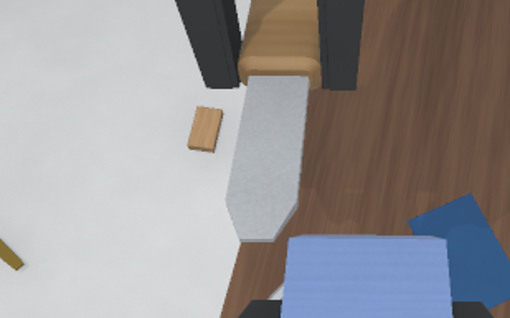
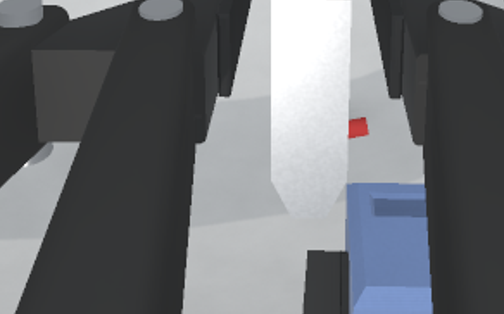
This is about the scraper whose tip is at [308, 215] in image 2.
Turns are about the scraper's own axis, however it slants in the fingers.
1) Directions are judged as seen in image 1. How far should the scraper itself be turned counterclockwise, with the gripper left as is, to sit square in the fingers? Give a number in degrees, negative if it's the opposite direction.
0.0

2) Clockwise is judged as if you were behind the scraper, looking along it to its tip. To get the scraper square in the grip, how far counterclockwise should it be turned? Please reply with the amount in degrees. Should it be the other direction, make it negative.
0.0
